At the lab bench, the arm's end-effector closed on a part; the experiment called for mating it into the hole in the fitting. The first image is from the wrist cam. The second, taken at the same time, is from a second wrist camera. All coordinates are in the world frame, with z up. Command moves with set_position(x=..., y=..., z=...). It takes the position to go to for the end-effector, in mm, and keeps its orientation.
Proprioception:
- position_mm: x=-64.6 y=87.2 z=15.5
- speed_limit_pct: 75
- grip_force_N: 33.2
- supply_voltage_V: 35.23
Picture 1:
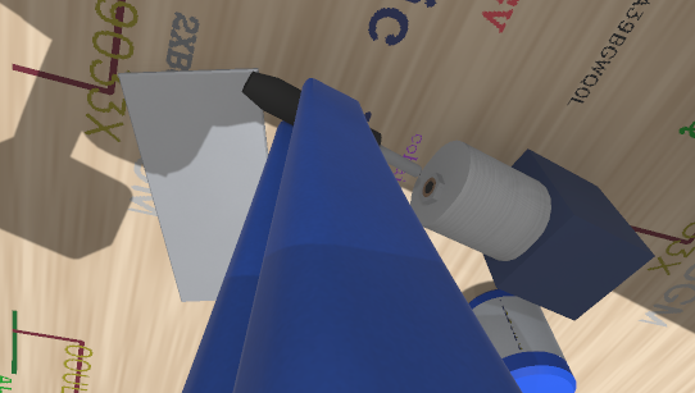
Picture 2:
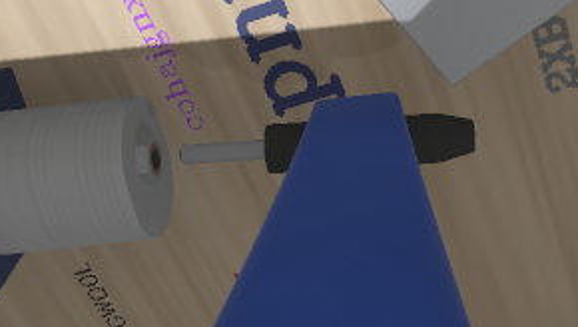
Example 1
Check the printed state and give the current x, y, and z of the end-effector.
x=-64.6 y=87.2 z=15.5
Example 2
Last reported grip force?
33.2 N
